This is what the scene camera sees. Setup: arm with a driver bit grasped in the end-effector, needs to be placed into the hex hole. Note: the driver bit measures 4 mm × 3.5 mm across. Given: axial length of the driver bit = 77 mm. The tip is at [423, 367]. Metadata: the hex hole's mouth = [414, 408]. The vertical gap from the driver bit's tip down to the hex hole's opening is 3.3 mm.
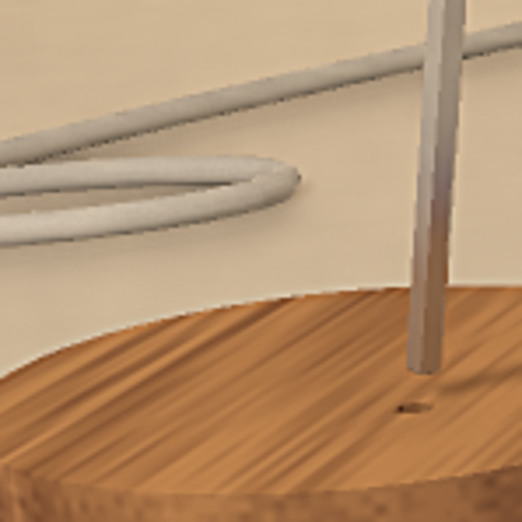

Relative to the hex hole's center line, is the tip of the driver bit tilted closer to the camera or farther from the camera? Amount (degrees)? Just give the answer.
farther, 17°

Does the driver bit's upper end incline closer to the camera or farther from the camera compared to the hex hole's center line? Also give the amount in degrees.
closer, 17°

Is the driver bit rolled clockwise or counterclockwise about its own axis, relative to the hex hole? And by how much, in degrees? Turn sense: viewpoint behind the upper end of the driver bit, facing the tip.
Hard to tell from this view: somewhere between 3° clockwise and 39° counterclockwise. A closer look or another angle would help.

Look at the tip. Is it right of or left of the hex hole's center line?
right

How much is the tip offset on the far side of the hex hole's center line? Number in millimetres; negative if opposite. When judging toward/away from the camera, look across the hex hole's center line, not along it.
3

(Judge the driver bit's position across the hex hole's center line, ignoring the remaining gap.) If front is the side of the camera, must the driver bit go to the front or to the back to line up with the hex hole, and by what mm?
To the front, 3 mm.
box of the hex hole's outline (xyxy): [395, 402, 434, 413]
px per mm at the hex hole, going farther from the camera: 2.6
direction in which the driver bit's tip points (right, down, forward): [-0.07, 0.94, 0.35]
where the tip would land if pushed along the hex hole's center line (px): [426, 398]
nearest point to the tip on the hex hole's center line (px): [412, 376]
